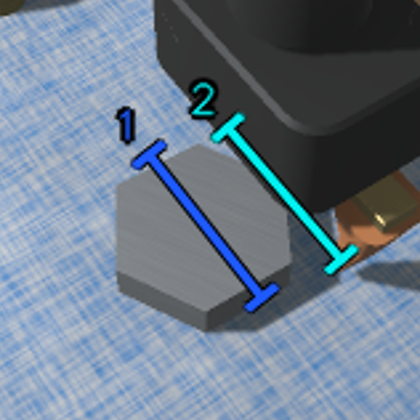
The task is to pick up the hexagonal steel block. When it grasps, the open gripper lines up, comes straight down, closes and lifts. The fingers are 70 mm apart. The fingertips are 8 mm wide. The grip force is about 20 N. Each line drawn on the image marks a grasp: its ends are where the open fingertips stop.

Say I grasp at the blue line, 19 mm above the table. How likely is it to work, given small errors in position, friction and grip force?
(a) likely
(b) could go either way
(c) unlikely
c
